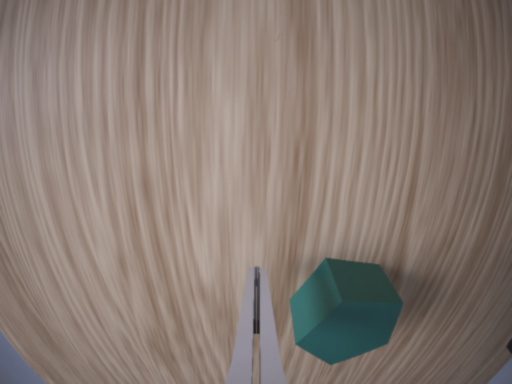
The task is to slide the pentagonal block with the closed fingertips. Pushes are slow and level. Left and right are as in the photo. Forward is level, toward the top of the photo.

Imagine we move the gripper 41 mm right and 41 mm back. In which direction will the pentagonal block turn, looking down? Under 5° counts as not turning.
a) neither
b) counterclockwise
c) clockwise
b

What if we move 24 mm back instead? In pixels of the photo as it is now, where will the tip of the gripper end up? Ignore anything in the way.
(256, 308)

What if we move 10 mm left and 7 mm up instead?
(233, 283)
